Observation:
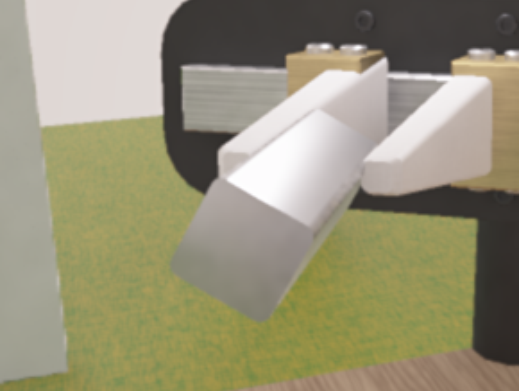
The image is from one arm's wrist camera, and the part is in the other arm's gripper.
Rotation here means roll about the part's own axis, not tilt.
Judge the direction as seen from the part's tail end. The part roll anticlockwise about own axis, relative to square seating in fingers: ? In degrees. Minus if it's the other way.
30
